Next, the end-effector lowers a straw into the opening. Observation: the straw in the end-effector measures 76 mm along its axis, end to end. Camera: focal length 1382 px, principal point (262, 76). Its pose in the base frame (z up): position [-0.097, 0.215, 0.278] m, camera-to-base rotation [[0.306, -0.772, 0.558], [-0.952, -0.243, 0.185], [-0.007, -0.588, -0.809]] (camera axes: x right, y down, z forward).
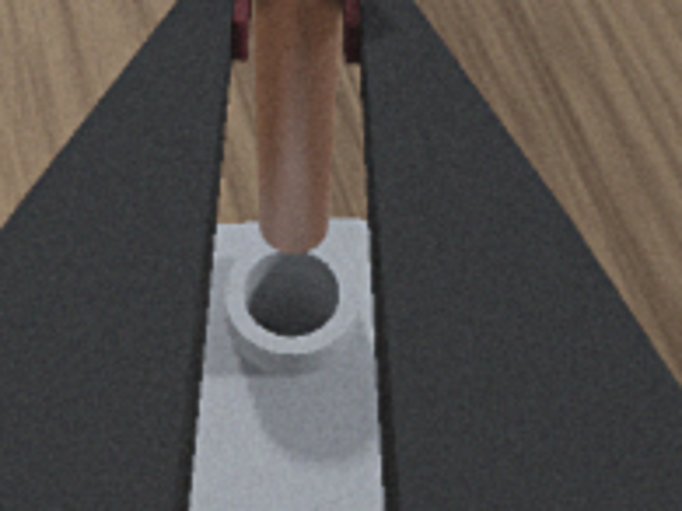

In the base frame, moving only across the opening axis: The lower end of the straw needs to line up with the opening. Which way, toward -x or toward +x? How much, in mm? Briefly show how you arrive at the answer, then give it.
Move to the right ≈ -0.1 mm, along [0.28, -0.96, 0.00]
Move further from the camera ≈ -2.1 mm, along [0.96, 0.28, 0.00]
x: -0.1 × 0.28 + -2.1 × 0.96 = -2.0 mm
Answer: -x, 2.0 mm

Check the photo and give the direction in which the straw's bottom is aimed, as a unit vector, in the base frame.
[0.00, 0.00, -1.00]

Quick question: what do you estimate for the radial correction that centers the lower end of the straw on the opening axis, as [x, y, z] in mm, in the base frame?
[-2.1, -0.4, 0.0]

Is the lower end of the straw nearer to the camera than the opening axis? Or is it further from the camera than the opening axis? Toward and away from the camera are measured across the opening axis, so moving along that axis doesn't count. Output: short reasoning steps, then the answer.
Bottom at (293, 223), opening at (291, 292)
Gap along the axis ≈ 19.4 mm
Pushed straight in, it lands at (292, 281)
Its miss has a component of 11.3 px further from the camera
Scale that way ≈ 5.39 px/mm
Offset = 11.3 / 5.39 = 2.1 mm
Answer: further

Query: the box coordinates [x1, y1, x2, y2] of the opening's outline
[243, 250, 339, 337]

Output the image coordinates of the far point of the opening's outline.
(292, 250)

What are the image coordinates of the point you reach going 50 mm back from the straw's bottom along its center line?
(296, 24)

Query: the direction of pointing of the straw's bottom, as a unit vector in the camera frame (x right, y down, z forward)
[0.01, 0.59, 0.81]

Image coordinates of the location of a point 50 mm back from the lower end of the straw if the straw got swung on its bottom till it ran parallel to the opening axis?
(298, 24)

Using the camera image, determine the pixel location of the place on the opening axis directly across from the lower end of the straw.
(292, 234)
